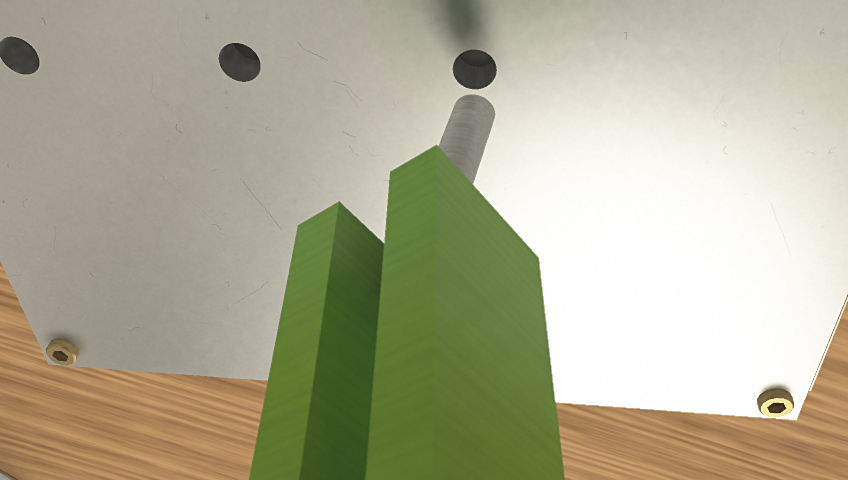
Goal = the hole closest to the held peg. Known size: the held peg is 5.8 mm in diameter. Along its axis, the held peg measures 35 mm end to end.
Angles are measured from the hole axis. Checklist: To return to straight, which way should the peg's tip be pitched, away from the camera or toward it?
The tip should be pitched 6° away from the camera.

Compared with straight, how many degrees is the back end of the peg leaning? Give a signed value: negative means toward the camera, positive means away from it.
+6°

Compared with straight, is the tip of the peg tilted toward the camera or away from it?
The tip is tilted 6° toward the camera.

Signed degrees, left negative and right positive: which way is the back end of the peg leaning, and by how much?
-7°

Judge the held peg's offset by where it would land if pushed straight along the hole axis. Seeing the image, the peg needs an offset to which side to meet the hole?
The left

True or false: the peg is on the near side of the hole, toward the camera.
False

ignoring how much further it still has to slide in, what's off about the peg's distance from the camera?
it's too far
